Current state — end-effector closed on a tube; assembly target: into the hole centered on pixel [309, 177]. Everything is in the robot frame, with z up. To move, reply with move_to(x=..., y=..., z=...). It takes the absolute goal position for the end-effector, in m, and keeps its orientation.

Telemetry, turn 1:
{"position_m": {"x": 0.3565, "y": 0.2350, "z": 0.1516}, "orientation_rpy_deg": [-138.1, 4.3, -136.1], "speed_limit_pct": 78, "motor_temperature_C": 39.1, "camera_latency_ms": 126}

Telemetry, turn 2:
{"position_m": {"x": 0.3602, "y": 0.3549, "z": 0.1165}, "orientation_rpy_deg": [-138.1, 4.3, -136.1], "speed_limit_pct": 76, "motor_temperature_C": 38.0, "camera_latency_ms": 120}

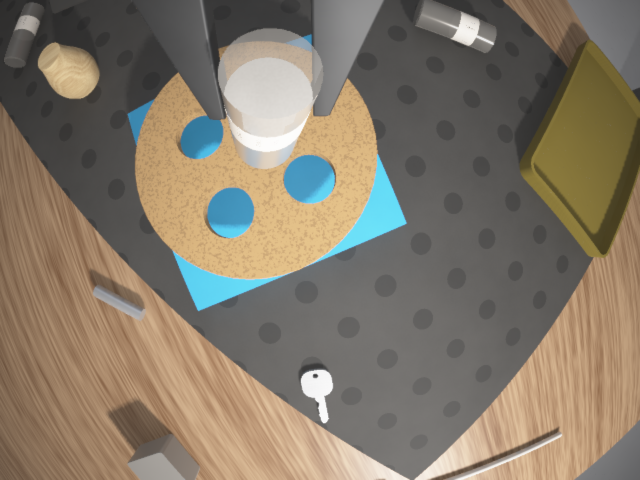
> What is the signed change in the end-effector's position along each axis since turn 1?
{"x": 0.0037, "y": 0.1199, "z": -0.0351}
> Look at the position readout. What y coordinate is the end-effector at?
0.3549 m
